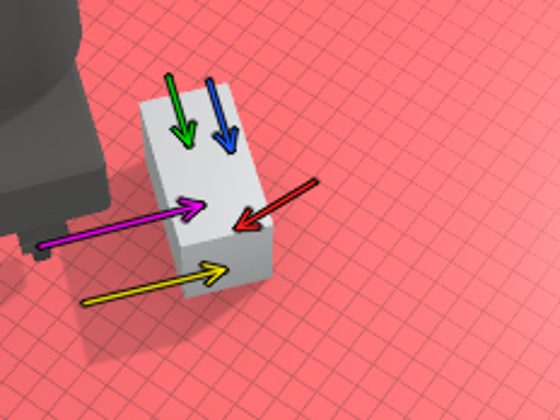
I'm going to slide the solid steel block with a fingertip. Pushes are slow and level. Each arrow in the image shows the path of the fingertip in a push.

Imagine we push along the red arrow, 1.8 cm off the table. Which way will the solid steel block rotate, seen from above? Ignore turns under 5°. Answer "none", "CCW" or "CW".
CW
